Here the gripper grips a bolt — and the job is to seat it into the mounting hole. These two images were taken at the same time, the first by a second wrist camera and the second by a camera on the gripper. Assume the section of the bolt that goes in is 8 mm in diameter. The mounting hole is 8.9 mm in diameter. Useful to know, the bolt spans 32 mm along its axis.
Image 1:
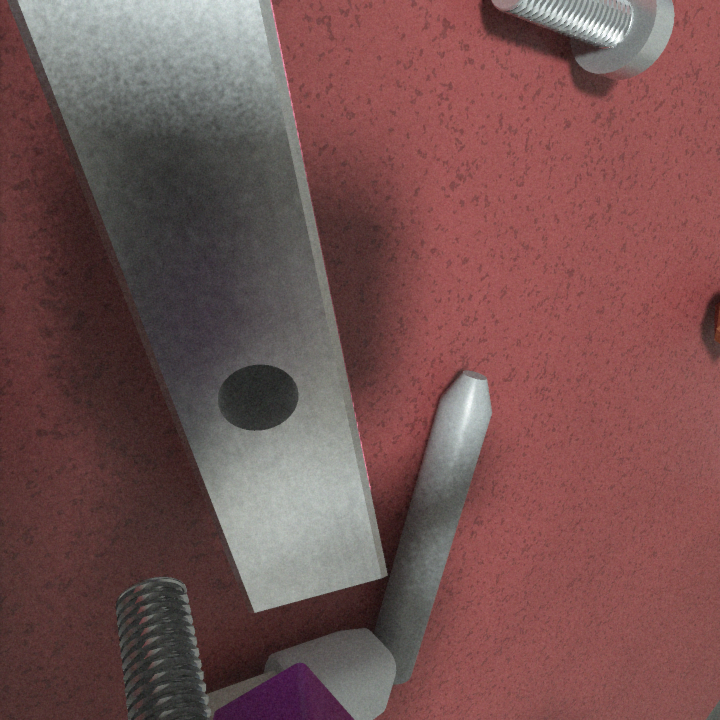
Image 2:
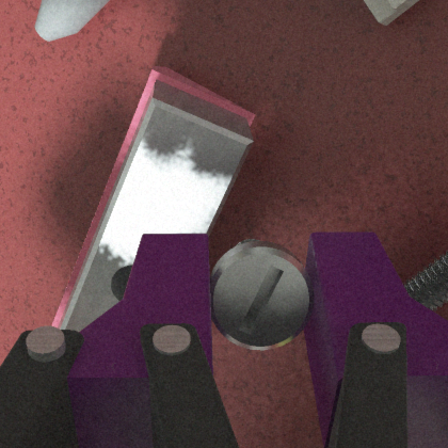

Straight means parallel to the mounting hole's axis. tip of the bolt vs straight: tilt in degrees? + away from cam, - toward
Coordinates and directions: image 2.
+13°
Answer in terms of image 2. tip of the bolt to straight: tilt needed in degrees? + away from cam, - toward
-13°
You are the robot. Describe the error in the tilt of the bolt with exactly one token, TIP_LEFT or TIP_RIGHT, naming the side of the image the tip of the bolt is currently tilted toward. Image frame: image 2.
TIP_RIGHT
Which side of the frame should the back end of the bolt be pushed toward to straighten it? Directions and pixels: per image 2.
Right
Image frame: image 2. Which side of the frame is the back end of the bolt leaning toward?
Left
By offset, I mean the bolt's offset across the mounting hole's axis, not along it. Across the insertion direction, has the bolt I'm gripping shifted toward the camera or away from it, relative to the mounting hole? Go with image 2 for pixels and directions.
It has shifted toward the camera.
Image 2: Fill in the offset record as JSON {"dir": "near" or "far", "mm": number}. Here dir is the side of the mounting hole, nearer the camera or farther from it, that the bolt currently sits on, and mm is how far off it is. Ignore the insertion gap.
{"dir": "near", "mm": 8.9}
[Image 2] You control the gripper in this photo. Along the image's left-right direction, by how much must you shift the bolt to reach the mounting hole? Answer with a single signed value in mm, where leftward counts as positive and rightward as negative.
+22.6 mm
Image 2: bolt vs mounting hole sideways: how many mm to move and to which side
22.6 mm, left
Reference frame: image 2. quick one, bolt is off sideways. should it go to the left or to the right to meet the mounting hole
to the left
